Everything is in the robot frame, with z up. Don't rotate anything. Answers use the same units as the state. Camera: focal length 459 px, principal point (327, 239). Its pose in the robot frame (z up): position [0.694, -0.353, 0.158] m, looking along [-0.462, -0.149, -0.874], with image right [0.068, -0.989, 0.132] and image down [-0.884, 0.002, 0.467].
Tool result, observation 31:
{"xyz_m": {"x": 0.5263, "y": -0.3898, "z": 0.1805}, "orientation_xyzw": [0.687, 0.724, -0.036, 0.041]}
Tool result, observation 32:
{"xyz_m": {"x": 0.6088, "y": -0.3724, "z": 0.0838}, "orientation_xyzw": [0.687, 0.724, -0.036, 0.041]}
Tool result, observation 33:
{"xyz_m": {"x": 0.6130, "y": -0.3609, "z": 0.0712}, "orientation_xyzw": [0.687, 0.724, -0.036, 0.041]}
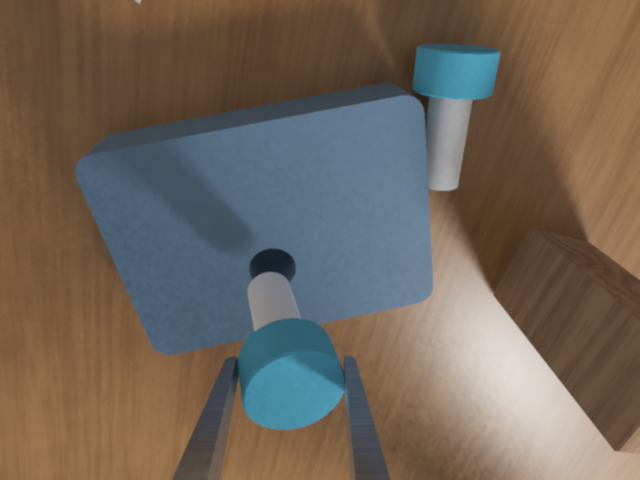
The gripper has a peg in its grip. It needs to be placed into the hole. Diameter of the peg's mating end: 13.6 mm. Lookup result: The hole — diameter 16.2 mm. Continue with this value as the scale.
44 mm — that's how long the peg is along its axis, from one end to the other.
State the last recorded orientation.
[0.687, 0.724, -0.036, 0.041]

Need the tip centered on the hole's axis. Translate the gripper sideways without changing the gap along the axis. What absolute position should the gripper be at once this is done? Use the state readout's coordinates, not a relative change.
{"x": 0.6133, "y": -0.3624, "z": 0.0712}

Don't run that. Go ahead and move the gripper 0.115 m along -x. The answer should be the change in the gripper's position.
{"x": -0.1150, "y": 0.0000, "z": 0.0000}
